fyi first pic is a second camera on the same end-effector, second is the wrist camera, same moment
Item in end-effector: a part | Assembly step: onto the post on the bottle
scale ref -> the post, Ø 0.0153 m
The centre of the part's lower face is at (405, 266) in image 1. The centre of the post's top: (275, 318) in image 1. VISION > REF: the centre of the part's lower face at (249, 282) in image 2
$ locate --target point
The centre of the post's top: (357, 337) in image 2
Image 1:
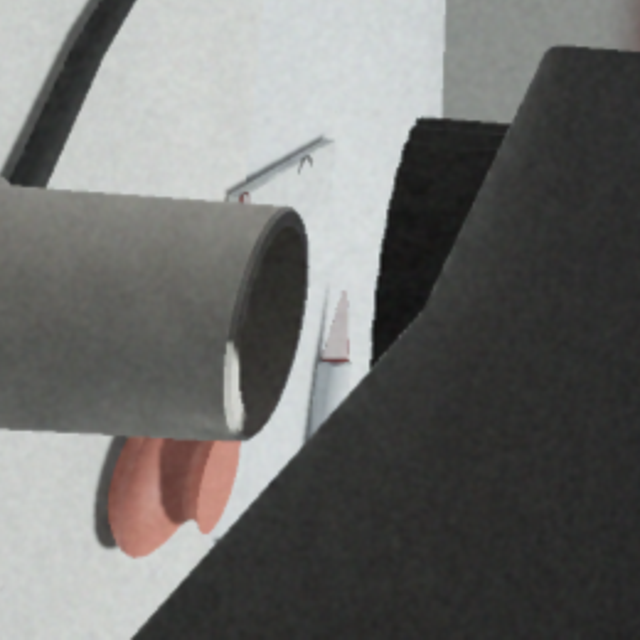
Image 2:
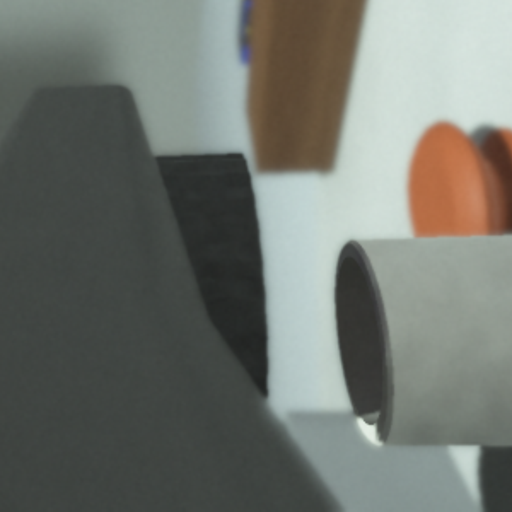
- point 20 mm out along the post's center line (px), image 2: (106, 341)
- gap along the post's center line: 0.0080 m
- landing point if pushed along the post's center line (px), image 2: (345, 280)
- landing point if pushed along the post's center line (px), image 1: (295, 258)

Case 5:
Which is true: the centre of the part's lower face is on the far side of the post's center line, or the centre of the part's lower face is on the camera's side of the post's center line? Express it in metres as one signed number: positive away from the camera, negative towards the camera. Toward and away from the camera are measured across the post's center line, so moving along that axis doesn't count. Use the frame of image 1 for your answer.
0.0022

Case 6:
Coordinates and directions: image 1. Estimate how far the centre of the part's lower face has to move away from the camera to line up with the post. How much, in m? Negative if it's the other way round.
-0.0022
